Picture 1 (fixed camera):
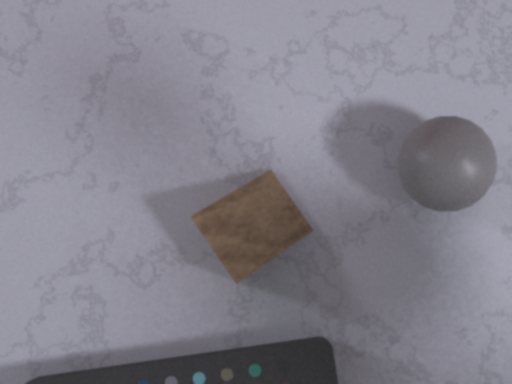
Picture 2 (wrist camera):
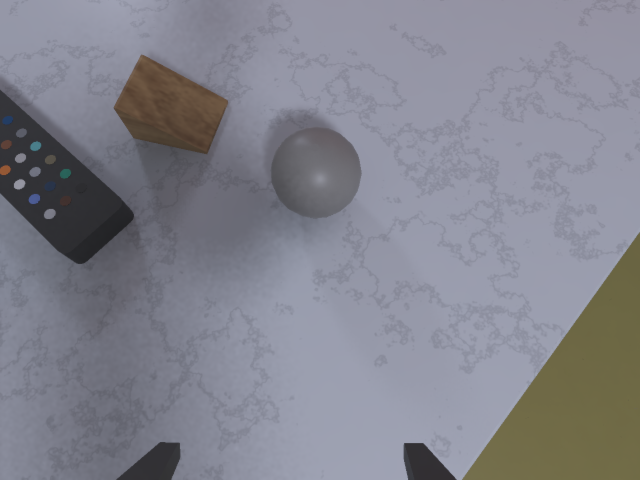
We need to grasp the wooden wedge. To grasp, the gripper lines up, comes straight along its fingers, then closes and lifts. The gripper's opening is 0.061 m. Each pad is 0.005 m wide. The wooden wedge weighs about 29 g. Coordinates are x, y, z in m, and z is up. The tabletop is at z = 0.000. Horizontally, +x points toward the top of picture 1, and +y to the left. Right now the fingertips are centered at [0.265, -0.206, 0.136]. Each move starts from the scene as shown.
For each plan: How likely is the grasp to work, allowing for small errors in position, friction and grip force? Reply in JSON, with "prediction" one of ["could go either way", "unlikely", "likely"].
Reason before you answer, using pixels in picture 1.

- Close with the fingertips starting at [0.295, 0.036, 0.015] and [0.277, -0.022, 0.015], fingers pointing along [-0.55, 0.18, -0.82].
Open fingertips: [219, 289] and [319, 321]
Their height above the table: 0.015 m
Way in: a finger hits the wooden wedge at [221, 262].
Answer: {"prediction": "unlikely"}

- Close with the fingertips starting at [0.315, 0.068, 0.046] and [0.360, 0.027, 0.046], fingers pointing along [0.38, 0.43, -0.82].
Open fingertips: [157, 254] and [232, 170]
Their height above the table: 0.046 m
Way in: clear.
Between the pads: nothing. They close 0.019 m to the side of it.
Answer: {"prediction": "unlikely"}
